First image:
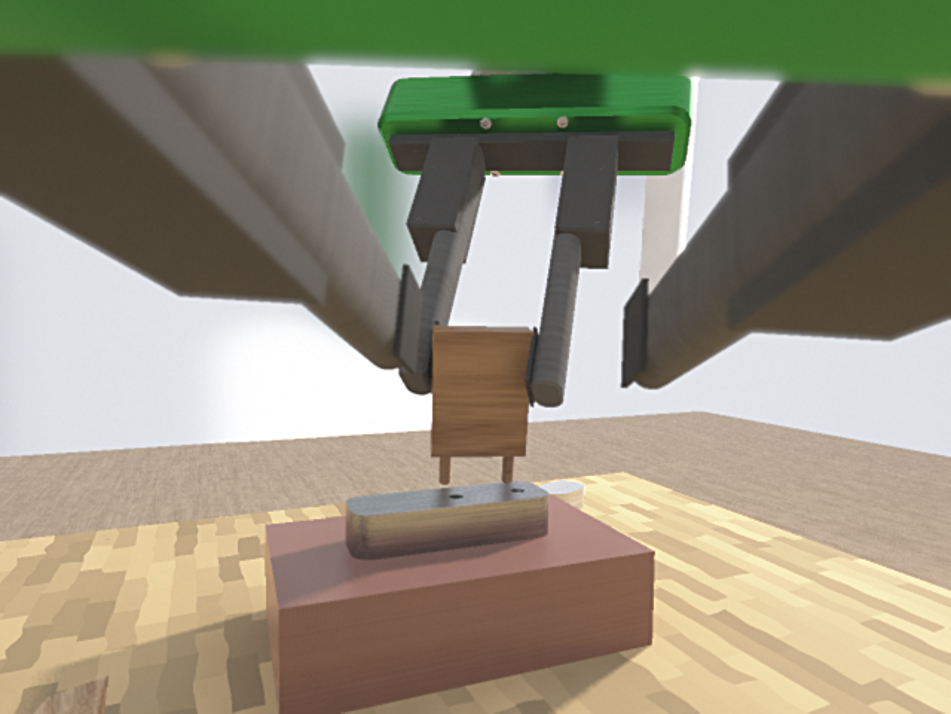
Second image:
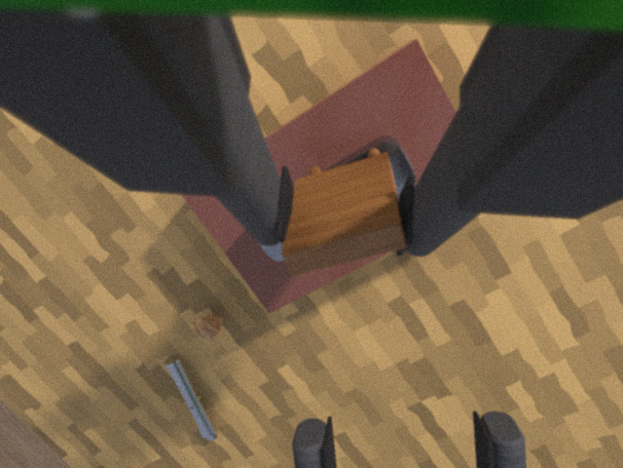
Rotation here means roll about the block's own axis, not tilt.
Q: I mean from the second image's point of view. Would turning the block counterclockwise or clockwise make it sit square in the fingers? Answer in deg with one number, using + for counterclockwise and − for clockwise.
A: -21.1

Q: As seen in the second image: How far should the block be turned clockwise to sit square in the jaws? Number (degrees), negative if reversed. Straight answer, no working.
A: 21.1

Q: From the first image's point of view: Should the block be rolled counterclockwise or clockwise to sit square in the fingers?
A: clockwise

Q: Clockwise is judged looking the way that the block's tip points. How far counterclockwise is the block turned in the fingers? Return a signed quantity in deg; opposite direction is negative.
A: 21.1
